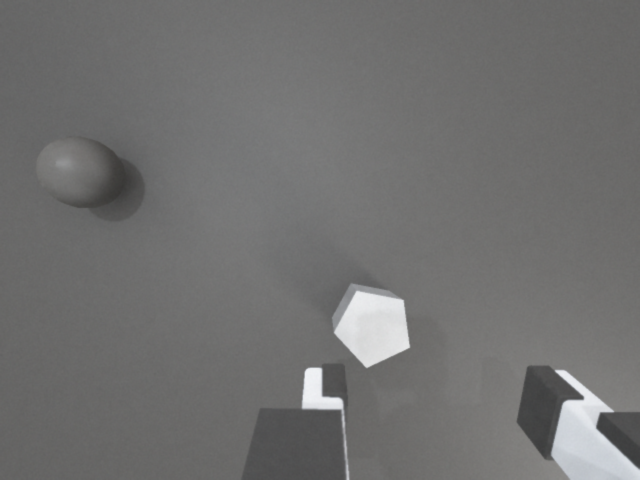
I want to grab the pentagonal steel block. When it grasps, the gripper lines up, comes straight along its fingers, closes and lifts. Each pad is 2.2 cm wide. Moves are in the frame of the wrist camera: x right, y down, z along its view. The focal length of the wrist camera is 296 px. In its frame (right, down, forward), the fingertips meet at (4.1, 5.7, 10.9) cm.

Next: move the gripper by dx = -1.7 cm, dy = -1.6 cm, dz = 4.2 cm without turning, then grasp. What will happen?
It's held firmly, and lifts cleanly.

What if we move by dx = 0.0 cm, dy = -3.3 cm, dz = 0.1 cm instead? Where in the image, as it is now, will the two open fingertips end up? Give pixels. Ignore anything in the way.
(343, 303) and (518, 304)

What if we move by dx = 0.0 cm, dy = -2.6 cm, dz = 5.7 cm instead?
(335, 294) and (452, 295)
